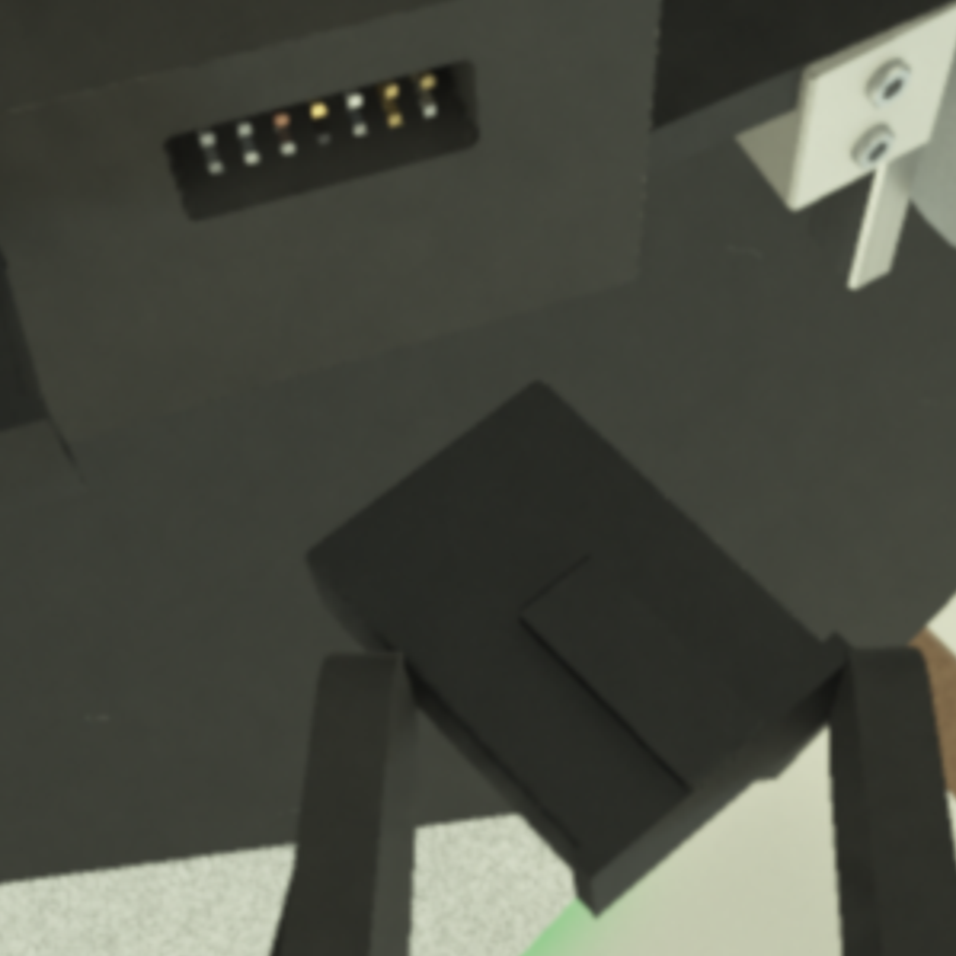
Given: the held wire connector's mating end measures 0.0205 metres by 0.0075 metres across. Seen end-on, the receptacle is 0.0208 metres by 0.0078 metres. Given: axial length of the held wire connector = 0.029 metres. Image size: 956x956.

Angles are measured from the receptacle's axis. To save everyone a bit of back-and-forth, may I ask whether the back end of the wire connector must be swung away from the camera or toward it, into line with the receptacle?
Away
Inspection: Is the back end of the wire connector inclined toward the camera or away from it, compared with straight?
The back end is inclined 2° toward the camera.
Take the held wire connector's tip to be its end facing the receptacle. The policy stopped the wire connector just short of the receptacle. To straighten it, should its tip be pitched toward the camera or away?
Its tip should be pitched toward the camera.
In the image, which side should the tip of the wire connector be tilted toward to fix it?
Right
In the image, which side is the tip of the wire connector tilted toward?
Left
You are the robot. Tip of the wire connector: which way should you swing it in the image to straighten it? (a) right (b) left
a
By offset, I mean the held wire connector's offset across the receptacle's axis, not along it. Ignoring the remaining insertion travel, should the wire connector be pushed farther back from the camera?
No.
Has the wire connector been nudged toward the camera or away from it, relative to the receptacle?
Away from it
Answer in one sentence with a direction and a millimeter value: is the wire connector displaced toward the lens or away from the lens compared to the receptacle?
It is displaced 9.3 mm away from the lens.
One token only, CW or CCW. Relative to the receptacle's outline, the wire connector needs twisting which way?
CW
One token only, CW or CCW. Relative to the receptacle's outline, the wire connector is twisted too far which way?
CCW
